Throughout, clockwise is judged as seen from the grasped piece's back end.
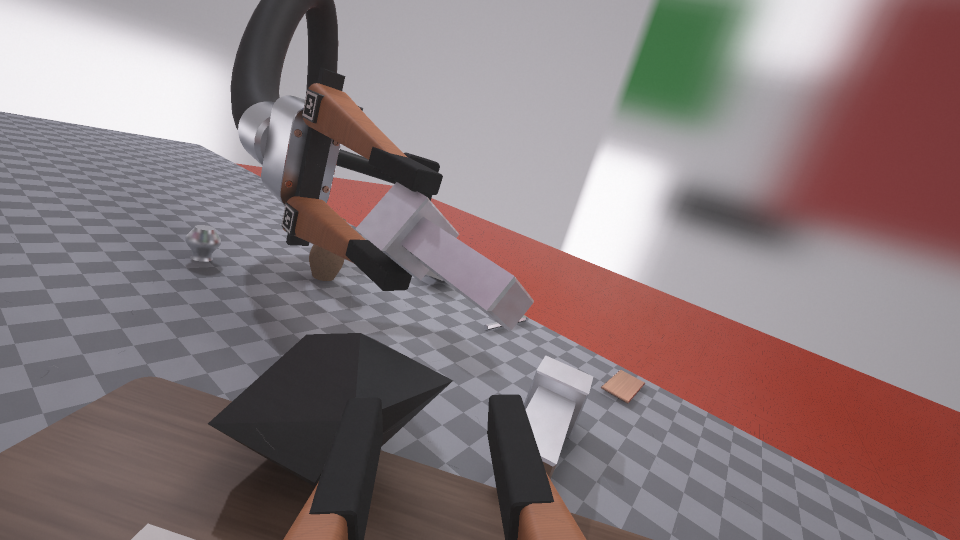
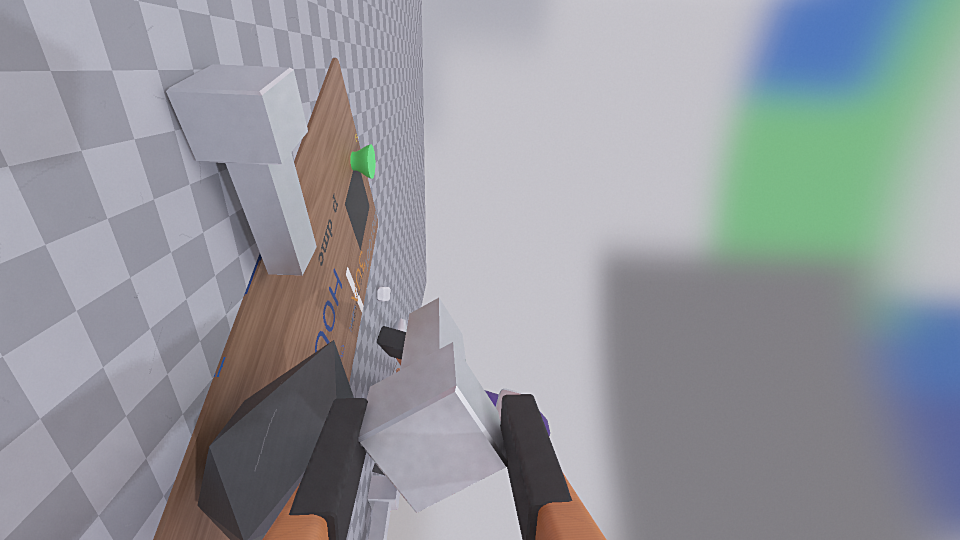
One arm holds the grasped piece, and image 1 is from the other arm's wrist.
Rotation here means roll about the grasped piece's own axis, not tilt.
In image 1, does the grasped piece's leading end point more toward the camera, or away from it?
Toward

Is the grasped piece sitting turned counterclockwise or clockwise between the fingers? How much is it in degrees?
Counterclockwise, 31°

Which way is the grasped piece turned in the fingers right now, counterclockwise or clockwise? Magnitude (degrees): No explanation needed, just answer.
Counterclockwise, 31°
